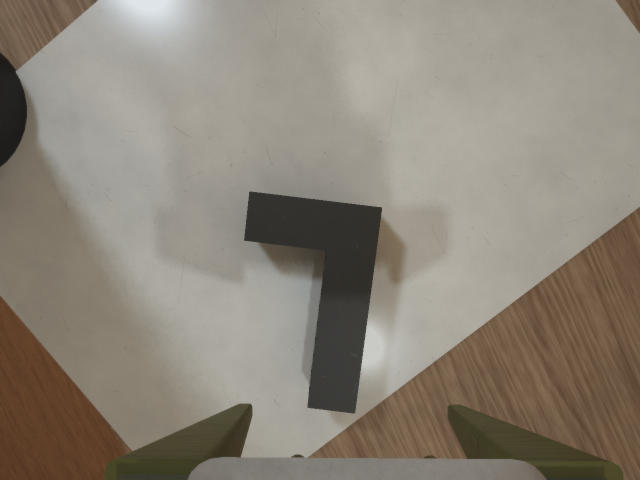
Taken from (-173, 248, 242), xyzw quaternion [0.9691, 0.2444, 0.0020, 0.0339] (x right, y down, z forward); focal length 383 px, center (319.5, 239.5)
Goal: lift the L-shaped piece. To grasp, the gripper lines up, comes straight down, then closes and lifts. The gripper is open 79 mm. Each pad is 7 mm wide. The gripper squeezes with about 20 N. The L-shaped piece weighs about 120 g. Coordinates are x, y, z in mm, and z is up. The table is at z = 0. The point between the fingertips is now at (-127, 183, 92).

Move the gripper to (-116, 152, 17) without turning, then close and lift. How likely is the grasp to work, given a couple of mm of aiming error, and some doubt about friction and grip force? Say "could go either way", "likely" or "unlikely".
likely
